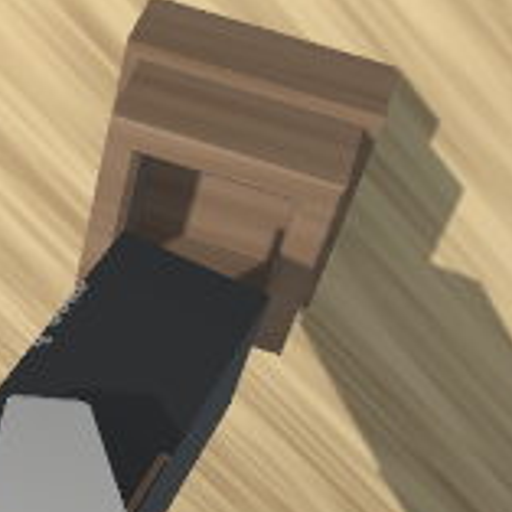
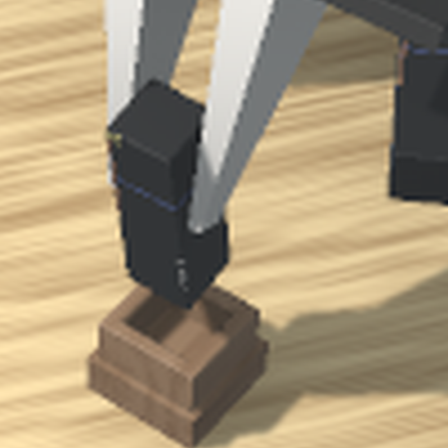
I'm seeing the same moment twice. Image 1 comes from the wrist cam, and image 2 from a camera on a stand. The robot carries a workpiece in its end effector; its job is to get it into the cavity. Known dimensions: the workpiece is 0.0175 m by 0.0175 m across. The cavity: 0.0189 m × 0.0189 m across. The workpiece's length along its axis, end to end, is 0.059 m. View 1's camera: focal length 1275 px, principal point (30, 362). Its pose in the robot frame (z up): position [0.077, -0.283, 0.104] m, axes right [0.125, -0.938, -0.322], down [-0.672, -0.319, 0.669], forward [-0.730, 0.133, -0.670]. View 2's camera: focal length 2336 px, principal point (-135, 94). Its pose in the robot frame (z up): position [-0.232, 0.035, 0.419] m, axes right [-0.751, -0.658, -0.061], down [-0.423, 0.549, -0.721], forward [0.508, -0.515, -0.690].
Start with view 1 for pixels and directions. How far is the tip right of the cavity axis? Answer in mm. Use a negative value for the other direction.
1.0

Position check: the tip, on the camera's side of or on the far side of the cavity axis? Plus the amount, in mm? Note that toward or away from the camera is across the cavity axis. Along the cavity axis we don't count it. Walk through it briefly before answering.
View 1: tip at (180, 317), cavity at (199, 243)
View 2: tip at (179, 270), cavity at (179, 315)
Let g be the gap along the axis, d the offset away from view 1's camera, and s the offset to the right in view 1
s ≈ 1.0 mm
In view 1 it looks 8.4 mm out along the axis: 0.64 g + 0.77 d = 8.4
In view 2 it looks 10.7 mm out along the axis: 0.65 g - 0.45 d + 0.61 s = 10.7
Solving: g = 14.6 mm, d = -1.3 mm
Answer: 1.3 mm to the camera's side

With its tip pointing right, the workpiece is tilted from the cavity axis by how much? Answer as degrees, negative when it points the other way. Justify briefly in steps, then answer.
Tip at (180, 317)
10 mm back along its center line: (143, 370)
If it were straight, that would be at (157, 377)
The difference has a component of 15.3 px left
At about 9.35 px/mm, that's 15.3 / 9.35 = 1.6 mm
Its tail end leans asin(1.6 / 10) = 9° that way, so its tip points right
Answer: 9
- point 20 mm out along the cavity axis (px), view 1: (157, 353)
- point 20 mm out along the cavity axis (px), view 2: (182, 260)
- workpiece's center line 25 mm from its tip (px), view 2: (171, 208)
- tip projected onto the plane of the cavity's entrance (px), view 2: (177, 310)
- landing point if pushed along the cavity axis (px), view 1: (209, 238)

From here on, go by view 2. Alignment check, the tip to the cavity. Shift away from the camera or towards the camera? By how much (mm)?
1.5 mm towards

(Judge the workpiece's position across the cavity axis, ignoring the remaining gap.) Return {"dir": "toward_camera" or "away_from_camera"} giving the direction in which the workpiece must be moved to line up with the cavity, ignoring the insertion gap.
{"dir": "toward_camera"}

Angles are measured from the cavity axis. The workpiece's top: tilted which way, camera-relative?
Toward the camera.
